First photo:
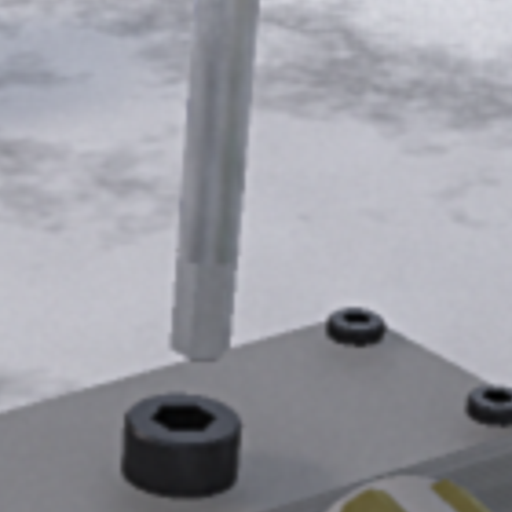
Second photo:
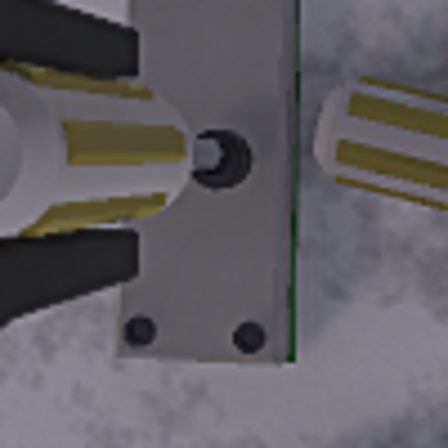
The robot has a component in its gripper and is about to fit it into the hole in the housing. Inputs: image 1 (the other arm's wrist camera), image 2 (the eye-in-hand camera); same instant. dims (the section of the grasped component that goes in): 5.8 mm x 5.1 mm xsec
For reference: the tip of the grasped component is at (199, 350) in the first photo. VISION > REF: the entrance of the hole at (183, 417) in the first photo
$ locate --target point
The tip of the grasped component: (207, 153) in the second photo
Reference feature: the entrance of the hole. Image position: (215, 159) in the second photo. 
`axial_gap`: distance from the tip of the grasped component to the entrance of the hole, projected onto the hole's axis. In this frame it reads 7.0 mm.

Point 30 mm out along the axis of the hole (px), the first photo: (205, 123)
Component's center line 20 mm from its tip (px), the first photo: (215, 152)
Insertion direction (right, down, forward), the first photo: [-0.02, 0.86, 0.52]
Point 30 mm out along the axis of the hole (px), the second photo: (168, 160)
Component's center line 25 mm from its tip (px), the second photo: (167, 153)
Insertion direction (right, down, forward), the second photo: [0.13, 0.00, 0.99]
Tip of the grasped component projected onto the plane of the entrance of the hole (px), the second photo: (217, 153)
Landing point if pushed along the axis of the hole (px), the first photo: (194, 416)
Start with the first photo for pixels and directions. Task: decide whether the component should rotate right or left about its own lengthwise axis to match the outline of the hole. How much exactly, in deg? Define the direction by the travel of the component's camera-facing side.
Can't tell exactly from this view: somewhere between 21° left and 7° right. I'd look again from closer, or from another side.
